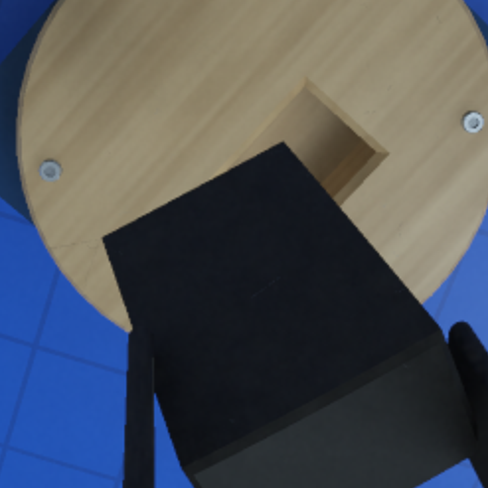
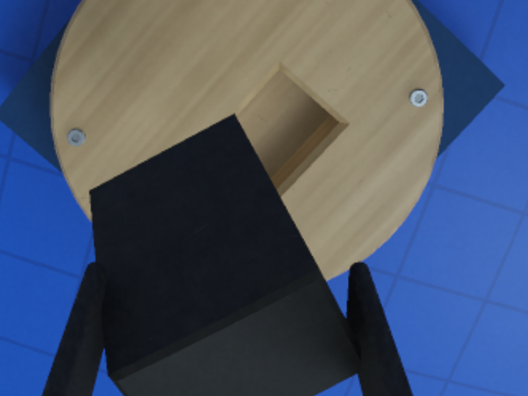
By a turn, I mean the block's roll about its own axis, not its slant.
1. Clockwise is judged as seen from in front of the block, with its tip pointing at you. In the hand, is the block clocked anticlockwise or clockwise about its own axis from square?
Clockwise
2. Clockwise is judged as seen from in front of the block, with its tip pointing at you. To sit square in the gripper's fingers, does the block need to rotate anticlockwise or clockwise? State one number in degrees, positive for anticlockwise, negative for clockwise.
26
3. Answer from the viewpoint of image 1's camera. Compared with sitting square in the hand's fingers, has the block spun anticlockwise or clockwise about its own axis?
Anticlockwise
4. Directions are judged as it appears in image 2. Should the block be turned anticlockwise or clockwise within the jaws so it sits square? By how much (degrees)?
Clockwise, 26 degrees
